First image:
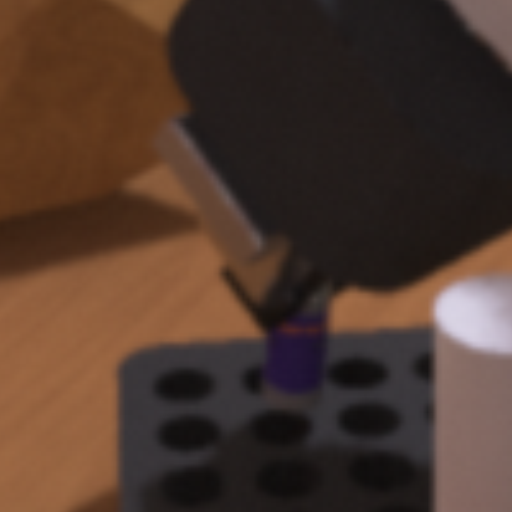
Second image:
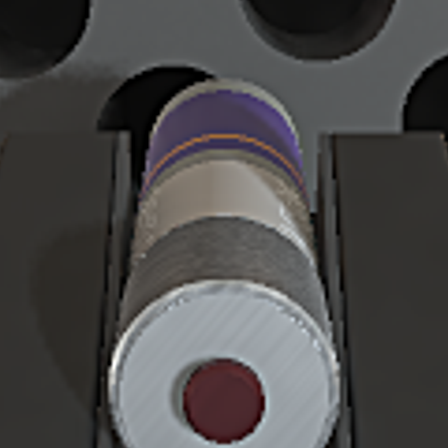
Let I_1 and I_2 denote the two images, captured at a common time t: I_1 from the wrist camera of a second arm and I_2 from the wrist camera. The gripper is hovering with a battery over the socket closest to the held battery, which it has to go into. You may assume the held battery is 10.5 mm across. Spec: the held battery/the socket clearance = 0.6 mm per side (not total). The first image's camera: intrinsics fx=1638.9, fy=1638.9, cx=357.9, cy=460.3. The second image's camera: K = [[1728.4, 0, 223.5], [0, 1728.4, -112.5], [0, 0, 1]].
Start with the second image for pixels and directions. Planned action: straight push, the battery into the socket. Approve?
Not yet. Swing the battery's tail end 6° toward the top of the picture, pivoting on its tip. Shift the battery 3.8 mm left. Then slide it straight in.
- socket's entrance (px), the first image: x=279, y=426
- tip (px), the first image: x=292, y=395
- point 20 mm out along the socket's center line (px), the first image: x=276, y=327
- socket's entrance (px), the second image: x=173, y=144
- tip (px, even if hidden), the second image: x=224, y=151
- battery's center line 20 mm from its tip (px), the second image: x=224, y=236
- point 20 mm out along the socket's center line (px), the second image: x=159, y=189
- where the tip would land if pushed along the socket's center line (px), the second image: x=224, y=142
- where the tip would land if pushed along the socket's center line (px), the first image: x=293, y=417
